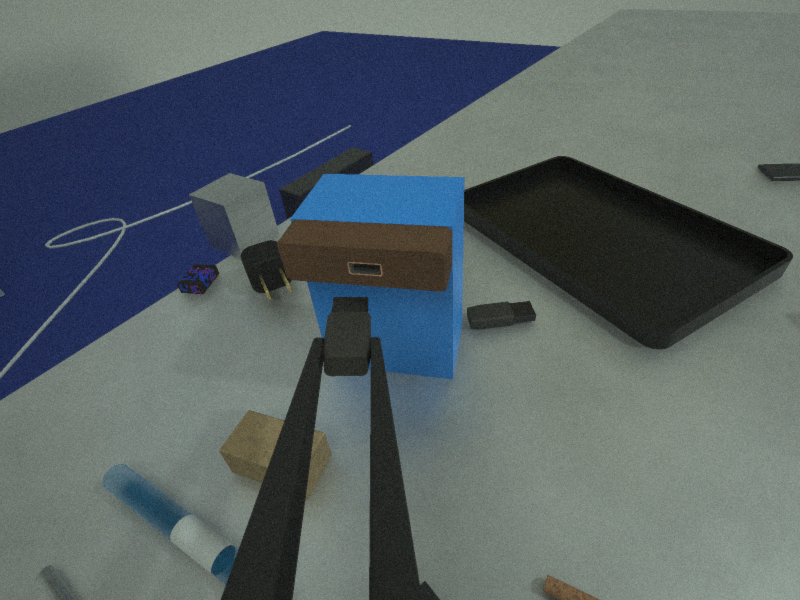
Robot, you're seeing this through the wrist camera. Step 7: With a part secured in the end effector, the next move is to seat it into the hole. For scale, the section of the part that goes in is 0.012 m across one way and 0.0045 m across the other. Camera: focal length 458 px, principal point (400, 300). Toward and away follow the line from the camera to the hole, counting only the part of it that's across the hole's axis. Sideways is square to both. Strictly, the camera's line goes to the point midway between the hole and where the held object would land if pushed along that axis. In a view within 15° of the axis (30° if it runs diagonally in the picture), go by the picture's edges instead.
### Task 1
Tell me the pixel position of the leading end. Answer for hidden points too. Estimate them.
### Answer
(351, 302)
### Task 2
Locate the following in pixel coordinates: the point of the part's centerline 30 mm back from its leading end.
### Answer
(346, 354)
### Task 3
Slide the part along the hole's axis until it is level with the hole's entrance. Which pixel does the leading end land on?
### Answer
(364, 272)
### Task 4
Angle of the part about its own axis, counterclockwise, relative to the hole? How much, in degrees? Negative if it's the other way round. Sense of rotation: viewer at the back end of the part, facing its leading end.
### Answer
-5
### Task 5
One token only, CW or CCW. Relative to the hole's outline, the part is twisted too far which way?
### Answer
CW
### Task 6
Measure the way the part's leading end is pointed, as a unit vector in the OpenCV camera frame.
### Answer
[-0.05, -0.51, 0.86]
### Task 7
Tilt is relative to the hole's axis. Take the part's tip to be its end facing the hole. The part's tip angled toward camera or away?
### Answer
away
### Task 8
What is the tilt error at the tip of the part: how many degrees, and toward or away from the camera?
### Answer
16° away from the camera
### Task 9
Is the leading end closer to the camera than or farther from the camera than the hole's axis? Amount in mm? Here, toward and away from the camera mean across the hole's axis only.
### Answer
farther, 2 mm
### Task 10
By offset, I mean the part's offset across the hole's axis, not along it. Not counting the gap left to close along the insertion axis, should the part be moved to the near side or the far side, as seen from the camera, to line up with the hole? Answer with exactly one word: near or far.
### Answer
near
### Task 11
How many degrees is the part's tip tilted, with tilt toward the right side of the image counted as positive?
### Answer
-10°
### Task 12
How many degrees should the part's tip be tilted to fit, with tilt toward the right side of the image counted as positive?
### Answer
10°
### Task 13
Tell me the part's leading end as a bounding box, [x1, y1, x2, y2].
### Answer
[333, 296, 368, 307]
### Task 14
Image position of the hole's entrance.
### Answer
(365, 269)
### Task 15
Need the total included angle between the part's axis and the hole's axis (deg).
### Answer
18°
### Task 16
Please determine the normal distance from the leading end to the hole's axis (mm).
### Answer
2 mm
